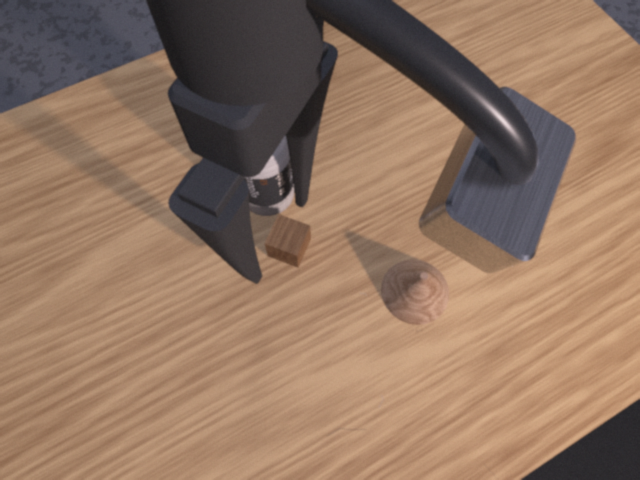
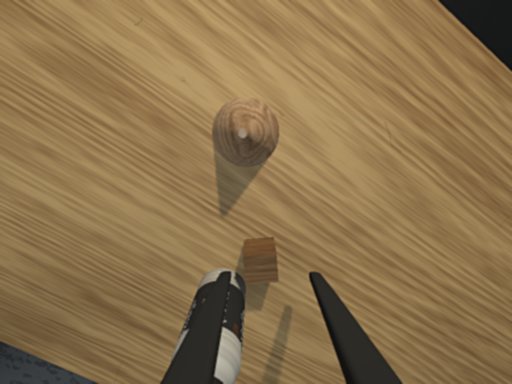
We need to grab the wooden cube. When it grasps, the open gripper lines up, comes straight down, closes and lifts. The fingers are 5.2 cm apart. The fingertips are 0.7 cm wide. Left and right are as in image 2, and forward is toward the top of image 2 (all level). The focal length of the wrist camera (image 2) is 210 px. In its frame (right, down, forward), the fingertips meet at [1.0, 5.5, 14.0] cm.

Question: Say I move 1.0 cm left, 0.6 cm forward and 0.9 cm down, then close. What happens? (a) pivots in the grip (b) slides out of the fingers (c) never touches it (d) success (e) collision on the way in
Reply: d

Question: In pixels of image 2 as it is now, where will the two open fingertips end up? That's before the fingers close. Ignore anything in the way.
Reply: [218, 259] and [292, 260]

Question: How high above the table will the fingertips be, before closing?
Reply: 1.6 cm
